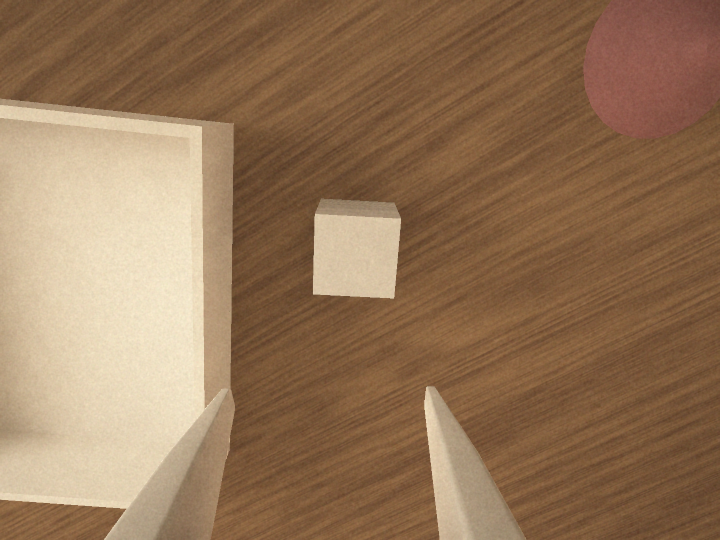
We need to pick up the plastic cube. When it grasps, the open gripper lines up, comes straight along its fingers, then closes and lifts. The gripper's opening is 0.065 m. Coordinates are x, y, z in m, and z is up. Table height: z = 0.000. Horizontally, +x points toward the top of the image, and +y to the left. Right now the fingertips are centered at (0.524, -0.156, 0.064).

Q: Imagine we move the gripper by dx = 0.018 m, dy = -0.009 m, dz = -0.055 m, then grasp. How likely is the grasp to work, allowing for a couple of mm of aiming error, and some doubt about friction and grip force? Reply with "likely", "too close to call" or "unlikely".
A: unlikely
